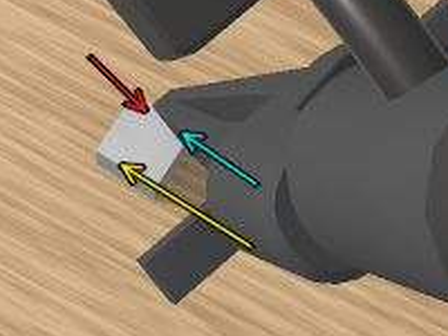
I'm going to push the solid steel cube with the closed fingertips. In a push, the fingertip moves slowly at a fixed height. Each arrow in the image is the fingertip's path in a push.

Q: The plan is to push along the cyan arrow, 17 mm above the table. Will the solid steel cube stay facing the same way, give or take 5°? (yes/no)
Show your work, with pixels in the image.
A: The push goes from (256, 184) to (183, 134).
In the image, it goes mostly left.
The center of mass is at (144, 147).
The push's line passes above the center of mass.
Pushing left, above the center of mass, turns it counterclockwise.
Answer: no
